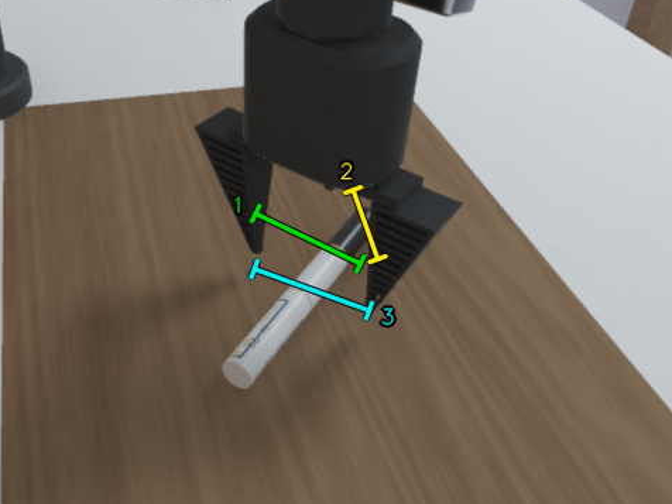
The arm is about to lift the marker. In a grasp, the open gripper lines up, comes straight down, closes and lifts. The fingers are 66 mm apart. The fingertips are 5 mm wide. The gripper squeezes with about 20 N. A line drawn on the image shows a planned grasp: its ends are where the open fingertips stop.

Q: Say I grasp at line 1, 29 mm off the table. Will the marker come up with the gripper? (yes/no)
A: no
